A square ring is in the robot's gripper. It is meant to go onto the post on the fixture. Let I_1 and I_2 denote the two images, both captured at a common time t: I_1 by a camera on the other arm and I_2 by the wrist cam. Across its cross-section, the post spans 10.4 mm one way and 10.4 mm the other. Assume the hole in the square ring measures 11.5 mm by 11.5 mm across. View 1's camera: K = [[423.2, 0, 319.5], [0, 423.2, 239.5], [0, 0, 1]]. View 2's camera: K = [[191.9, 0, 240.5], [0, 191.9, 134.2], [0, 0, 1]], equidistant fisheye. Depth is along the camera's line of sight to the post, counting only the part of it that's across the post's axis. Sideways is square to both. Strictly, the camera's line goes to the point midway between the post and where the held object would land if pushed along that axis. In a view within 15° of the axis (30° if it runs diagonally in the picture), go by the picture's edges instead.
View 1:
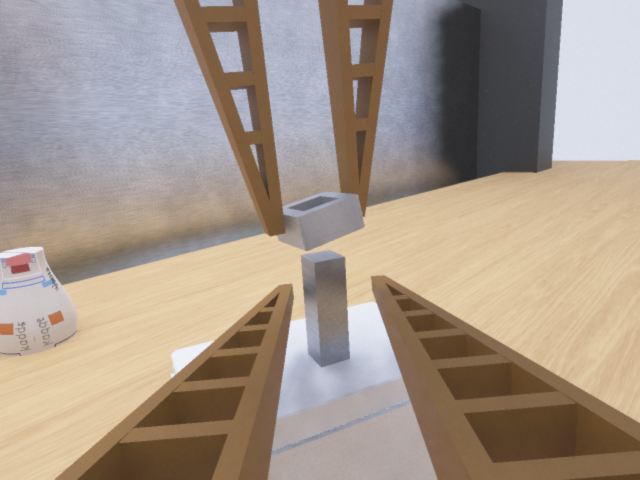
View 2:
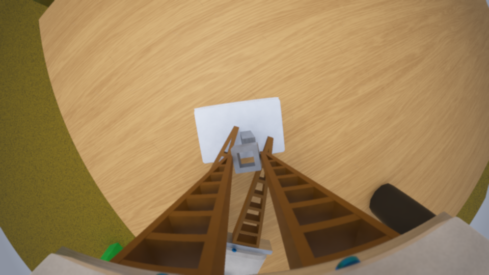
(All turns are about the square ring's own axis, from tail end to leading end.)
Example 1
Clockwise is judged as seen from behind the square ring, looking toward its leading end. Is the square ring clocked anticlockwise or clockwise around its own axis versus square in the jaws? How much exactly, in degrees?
Anticlockwise, 5.6°
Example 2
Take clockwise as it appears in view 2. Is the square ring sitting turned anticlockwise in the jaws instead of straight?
Yes
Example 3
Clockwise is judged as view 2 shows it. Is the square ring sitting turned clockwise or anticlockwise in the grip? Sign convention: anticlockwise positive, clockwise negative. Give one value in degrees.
5.6
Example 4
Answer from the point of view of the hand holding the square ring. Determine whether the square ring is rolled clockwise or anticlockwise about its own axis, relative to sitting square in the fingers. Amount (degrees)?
Anticlockwise, 5.6°
